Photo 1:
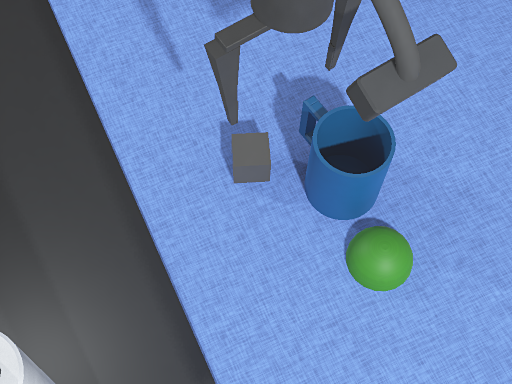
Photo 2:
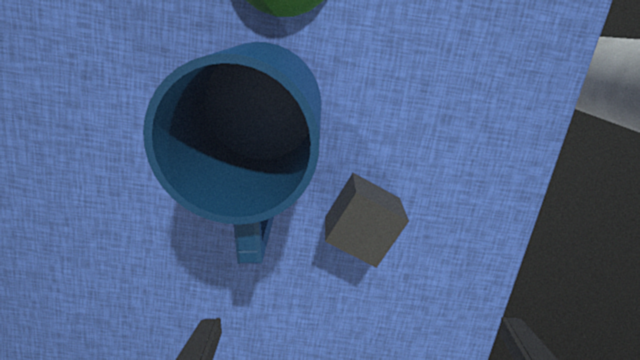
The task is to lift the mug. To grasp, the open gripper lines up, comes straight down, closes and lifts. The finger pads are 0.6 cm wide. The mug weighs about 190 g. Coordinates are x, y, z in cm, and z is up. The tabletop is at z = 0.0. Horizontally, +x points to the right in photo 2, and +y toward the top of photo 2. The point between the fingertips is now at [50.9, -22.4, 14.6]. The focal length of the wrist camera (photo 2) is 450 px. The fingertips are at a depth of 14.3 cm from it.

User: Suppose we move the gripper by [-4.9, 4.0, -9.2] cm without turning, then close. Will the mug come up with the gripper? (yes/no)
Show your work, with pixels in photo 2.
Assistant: Open fingertips: [156, 133] and [339, 131]
Their height above the table: 5.4 cm
Way in: clear.
The fingers overlap it by 3.5 cm from their tips.
Width at the pads: 7.0 cm
Once gripped, the pads press on it head-on.
Weight: about 190 g
Center of mass: [251, 130], 0.4 cm horizontally from the middle of where it's gripped
The pads can hold that.
Answer: yes

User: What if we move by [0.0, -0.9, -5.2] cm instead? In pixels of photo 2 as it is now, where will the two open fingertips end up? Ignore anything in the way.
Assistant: [249, 264] and [453, 263]
